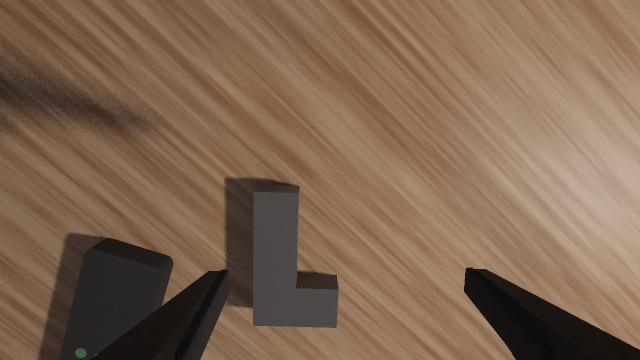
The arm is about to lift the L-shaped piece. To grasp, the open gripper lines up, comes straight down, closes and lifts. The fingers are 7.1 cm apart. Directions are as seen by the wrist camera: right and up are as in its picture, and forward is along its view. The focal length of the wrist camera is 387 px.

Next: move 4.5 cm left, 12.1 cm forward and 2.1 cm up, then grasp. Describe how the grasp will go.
It's held firmly, and lifts cleanly.

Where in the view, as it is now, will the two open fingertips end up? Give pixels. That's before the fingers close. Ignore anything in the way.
(202, 194) and (318, 194)

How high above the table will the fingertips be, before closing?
1.2 cm

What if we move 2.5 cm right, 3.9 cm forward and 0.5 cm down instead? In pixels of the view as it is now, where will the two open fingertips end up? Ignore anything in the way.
(314, 267) and (490, 266)

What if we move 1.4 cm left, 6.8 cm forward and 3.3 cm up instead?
(232, 173) and (381, 173)

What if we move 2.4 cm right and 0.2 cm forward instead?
(309, 279) and (540, 277)

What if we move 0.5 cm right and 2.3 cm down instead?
(247, 357) and (482, 354)
